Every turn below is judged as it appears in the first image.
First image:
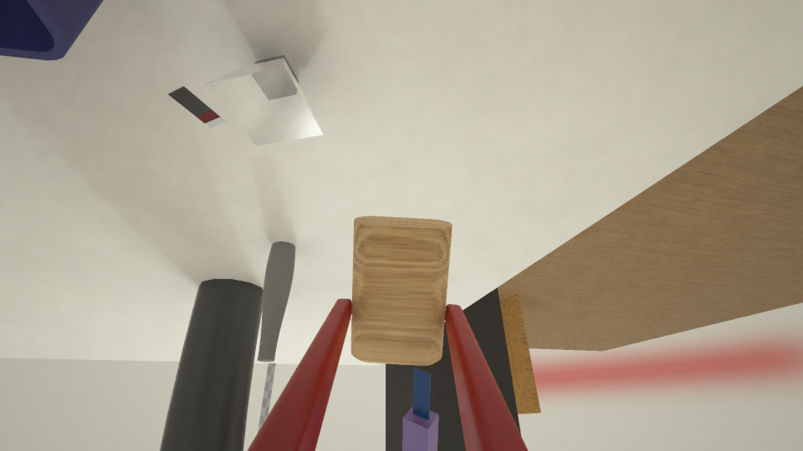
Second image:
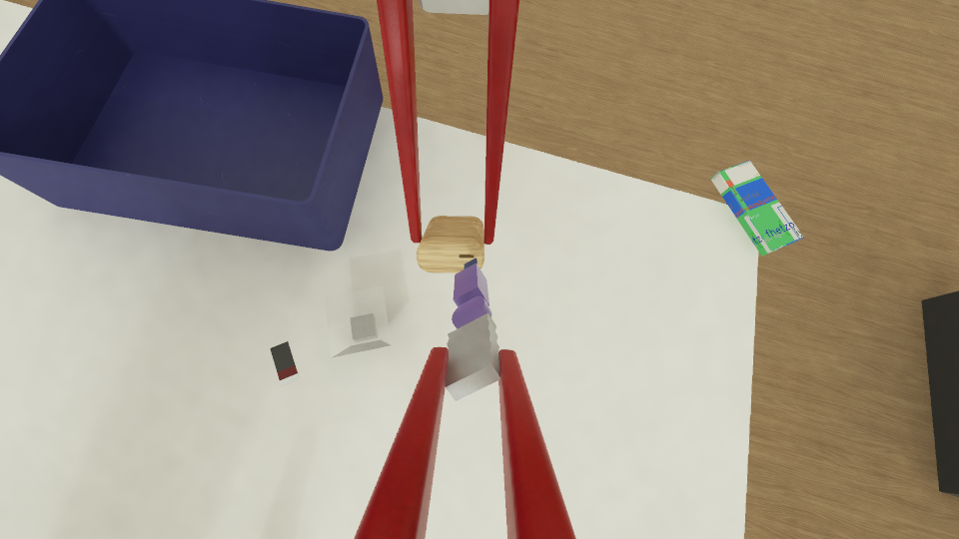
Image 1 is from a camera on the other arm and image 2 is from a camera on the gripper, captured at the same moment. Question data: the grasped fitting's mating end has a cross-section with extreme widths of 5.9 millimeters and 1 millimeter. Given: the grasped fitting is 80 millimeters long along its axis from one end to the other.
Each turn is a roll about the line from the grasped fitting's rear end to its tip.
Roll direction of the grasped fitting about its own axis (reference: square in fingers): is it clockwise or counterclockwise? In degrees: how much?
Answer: clockwise, 31.7°
